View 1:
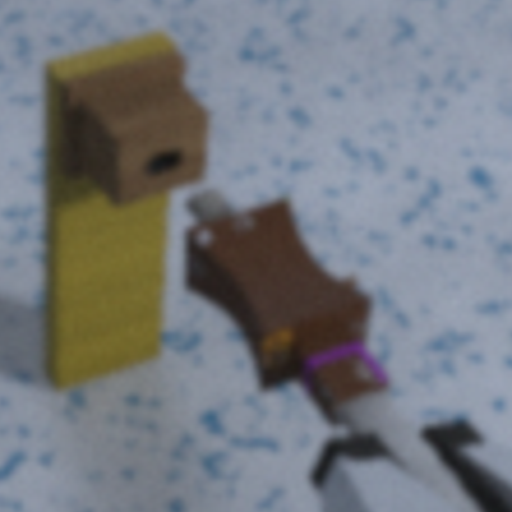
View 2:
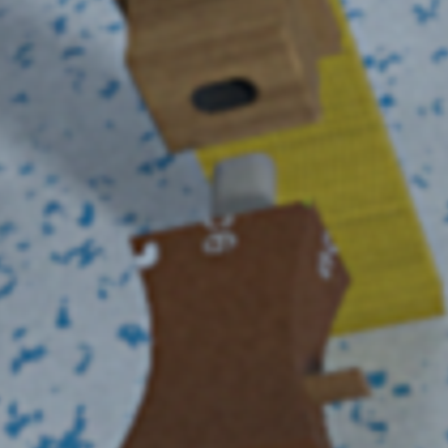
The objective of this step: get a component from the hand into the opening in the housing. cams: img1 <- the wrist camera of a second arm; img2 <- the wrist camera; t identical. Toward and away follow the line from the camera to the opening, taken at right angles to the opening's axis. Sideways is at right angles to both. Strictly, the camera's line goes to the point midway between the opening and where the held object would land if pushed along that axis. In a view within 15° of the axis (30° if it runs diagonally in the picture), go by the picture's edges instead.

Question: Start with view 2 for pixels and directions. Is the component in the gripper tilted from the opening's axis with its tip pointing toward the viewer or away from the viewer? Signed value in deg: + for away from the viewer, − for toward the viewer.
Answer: -1
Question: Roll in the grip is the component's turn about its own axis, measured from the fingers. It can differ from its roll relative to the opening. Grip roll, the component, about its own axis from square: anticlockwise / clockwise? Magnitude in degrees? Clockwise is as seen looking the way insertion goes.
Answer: anticlockwise, 20°
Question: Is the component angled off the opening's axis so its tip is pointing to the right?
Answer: yes
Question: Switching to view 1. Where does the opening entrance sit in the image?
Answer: [163, 162]
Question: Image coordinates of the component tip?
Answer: [202, 198]
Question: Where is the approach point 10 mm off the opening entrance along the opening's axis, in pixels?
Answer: [198, 202]
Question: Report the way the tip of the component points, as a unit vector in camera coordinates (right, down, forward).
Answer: [-0.40, -0.64, 0.65]
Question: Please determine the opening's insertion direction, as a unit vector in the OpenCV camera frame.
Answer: [-0.44, -0.62, 0.65]
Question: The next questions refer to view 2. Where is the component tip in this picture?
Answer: [243, 168]
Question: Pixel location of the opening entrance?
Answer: [224, 95]
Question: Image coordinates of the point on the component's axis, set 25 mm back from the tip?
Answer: [235, 414]
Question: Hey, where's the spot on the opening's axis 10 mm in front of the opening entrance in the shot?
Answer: [224, 177]
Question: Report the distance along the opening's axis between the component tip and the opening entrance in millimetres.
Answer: 8.5 mm
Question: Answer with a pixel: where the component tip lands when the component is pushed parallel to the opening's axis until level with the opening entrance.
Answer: [242, 98]
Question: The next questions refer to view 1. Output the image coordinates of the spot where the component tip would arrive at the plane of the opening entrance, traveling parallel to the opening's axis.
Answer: [172, 164]
